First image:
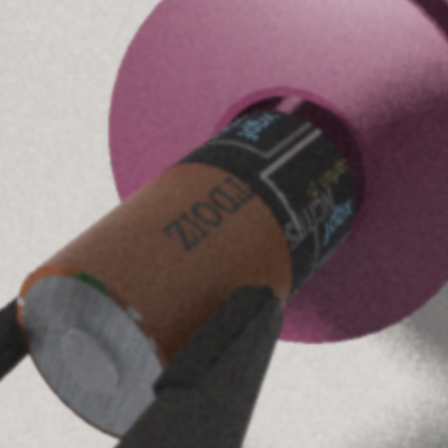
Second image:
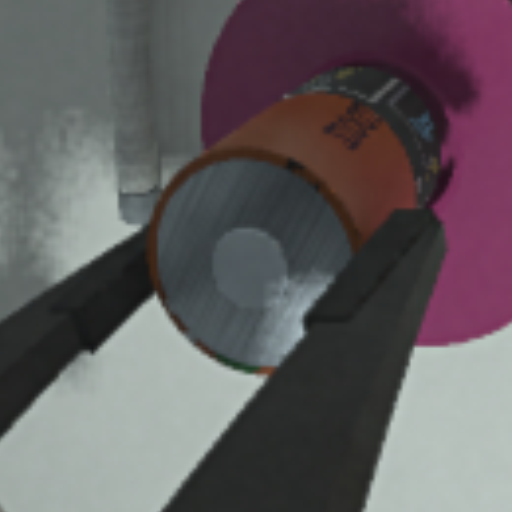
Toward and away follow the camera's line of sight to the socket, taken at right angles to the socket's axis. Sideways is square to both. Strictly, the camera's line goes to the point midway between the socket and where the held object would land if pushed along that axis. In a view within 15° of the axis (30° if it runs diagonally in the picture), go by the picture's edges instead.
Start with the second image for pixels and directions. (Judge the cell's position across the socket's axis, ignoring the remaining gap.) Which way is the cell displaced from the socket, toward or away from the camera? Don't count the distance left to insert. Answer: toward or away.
away
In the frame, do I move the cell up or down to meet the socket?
down
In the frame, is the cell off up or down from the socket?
up
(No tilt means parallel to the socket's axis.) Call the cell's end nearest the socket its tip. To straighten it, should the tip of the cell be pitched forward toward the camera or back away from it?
The tip should be pitched forward toward the camera.
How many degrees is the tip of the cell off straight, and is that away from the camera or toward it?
13°, away from the camera
